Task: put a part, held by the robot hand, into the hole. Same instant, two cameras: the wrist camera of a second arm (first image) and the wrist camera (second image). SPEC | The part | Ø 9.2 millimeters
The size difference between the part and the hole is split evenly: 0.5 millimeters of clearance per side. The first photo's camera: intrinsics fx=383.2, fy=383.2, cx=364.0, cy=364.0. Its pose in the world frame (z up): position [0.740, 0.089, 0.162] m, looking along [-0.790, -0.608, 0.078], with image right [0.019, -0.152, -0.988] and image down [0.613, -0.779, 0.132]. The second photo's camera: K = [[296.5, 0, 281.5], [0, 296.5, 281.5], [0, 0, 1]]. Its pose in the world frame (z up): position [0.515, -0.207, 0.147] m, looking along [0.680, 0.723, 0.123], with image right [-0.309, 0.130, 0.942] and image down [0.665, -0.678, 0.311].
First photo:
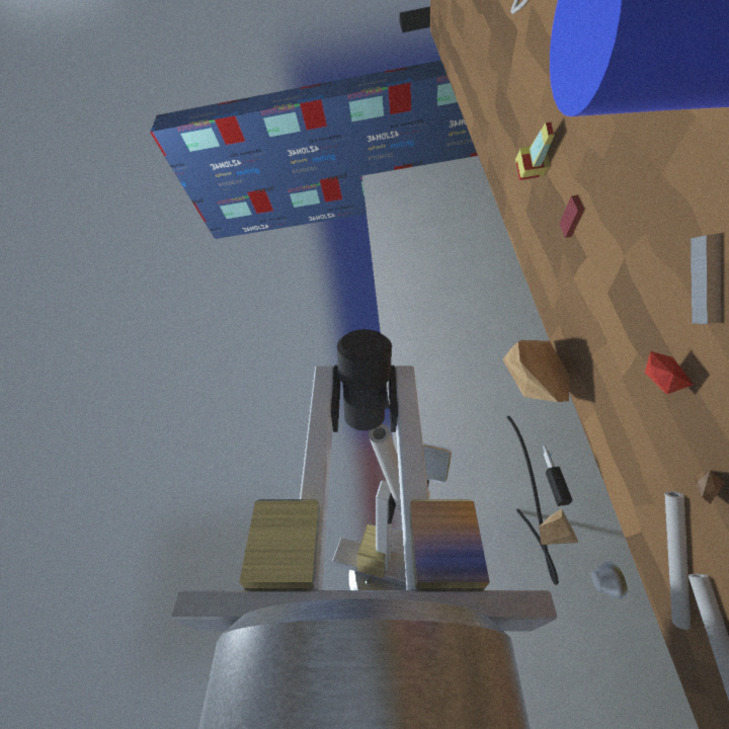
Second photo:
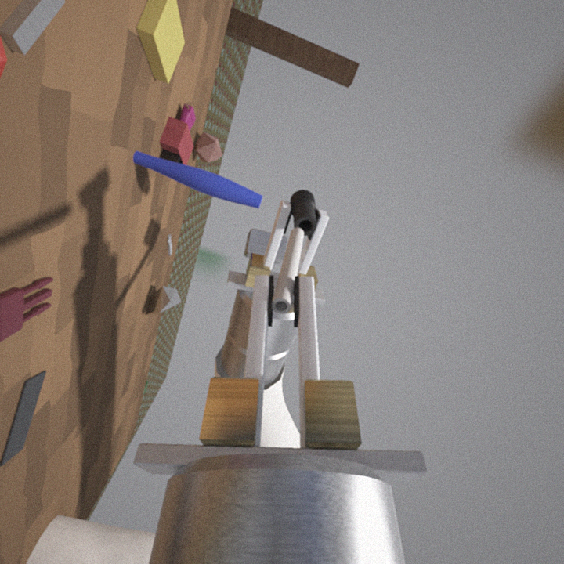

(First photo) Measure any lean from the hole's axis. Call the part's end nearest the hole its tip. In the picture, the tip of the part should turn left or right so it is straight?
right

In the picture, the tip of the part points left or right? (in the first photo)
left

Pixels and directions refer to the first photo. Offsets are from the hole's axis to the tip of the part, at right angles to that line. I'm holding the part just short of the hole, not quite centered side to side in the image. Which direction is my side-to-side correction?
Leftward.

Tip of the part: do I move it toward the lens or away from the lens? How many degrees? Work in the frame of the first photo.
Away from the lens, 12°

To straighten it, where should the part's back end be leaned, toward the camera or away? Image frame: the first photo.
It should be leaned toward the camera.

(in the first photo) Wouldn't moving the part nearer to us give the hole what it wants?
No

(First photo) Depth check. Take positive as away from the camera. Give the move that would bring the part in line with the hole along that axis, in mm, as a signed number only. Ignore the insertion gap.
+1.5
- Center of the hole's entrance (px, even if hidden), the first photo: (364, 415)
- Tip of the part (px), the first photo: (379, 433)
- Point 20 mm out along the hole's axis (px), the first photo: (364, 447)
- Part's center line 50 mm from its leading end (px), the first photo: (396, 481)
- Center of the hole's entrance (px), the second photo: (305, 226)
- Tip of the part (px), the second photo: (297, 233)
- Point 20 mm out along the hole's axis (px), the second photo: (307, 243)
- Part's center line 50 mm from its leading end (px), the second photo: (289, 267)
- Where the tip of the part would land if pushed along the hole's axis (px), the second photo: (296, 226)
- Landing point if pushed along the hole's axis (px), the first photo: (379, 418)

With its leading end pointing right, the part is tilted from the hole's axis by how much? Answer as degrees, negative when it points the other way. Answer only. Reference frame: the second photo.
+6

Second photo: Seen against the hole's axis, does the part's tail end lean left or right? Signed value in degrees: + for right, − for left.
-6

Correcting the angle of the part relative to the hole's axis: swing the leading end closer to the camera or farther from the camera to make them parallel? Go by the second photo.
Closer

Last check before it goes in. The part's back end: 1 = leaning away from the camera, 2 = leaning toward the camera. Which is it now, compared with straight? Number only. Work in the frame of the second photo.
2
